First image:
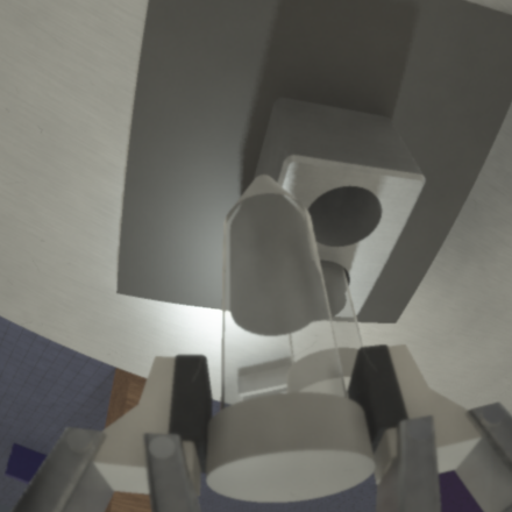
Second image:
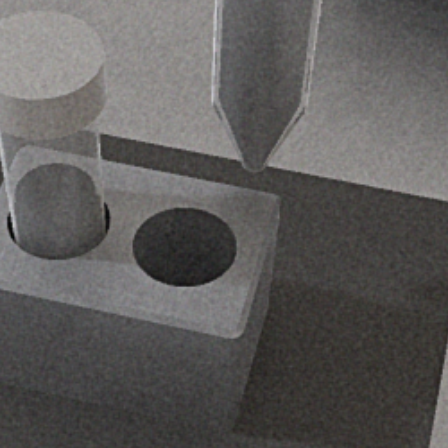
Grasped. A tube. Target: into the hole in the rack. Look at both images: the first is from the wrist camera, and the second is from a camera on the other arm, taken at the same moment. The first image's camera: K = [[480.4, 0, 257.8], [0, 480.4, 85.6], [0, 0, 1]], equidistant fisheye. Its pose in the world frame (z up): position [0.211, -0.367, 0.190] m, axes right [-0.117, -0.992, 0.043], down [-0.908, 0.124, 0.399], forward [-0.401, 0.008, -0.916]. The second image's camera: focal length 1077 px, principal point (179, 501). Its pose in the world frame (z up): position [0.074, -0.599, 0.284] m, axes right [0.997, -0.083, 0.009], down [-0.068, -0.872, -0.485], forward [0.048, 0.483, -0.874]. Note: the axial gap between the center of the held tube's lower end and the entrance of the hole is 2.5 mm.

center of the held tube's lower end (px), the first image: (263, 182)
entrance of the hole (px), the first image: (343, 217)
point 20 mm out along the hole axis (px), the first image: (354, 254)
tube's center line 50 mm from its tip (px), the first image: (273, 294)
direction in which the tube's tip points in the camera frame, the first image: [-0.04, -0.40, 0.91]
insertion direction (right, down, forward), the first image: [-0.04, -0.40, 0.92]
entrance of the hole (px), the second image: (184, 246)
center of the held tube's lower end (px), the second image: (254, 164)
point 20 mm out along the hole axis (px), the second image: (185, 193)
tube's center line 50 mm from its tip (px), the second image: (267, 13)
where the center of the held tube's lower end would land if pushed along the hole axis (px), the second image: (253, 170)
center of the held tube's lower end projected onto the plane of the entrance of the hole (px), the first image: (263, 178)
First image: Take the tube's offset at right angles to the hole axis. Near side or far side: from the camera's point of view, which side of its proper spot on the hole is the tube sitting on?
Near side
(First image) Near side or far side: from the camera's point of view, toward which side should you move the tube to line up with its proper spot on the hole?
Far side
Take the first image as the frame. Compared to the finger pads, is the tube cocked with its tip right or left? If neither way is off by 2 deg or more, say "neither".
neither
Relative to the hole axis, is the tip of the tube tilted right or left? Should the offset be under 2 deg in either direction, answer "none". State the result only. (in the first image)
none
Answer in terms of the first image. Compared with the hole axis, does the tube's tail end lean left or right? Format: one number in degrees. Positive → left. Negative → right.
0
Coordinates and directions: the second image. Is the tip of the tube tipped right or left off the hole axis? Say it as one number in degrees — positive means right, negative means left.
0
